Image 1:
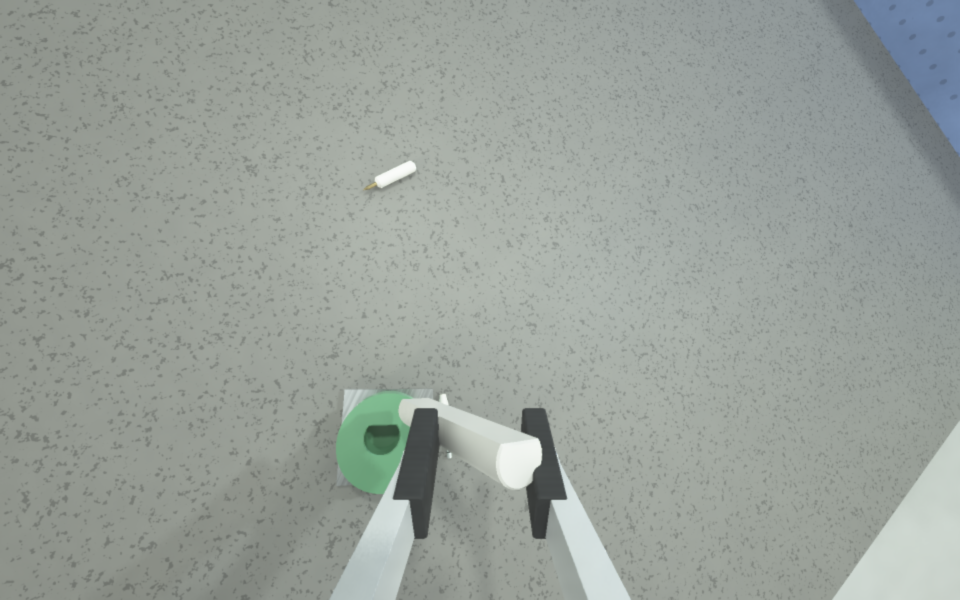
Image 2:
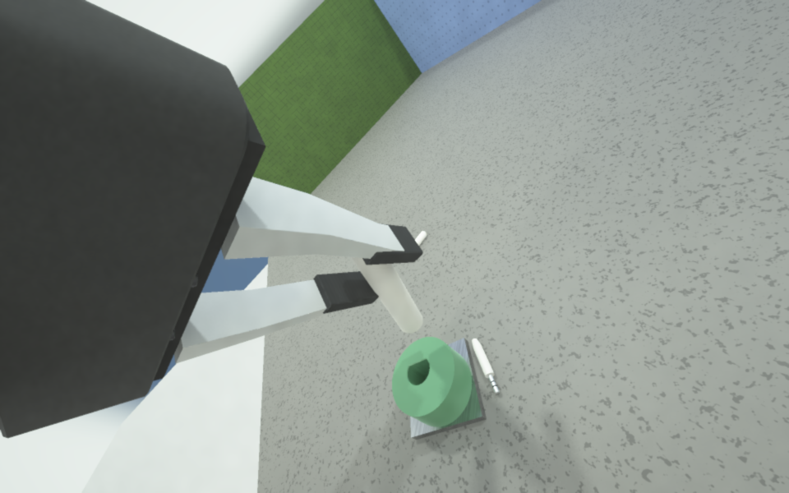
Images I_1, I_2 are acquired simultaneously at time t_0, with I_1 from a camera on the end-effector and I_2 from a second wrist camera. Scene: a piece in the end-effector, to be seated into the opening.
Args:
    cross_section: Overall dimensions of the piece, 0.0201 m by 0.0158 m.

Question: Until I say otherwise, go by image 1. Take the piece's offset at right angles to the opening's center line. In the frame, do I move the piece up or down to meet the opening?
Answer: down
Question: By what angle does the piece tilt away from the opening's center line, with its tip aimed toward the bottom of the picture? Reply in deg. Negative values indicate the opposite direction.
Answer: -4
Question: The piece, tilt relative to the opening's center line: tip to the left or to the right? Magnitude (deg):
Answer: 18° left
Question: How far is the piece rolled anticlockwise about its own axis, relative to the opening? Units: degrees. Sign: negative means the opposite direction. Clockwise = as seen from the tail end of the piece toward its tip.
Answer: 0
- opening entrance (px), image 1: (382, 436)
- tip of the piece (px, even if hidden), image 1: (414, 408)
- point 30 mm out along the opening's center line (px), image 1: (379, 447)
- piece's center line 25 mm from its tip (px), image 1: (431, 416)
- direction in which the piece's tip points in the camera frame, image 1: [-0.53, 0.10, 0.84]
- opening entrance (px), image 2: (417, 370)
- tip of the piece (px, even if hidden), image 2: (411, 322)
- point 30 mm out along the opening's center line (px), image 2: (394, 355)
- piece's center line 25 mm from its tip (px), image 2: (400, 305)
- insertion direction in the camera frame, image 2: [0.64, 0.61, 0.47]
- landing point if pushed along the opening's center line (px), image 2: (433, 339)
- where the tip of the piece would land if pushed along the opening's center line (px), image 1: (412, 403)
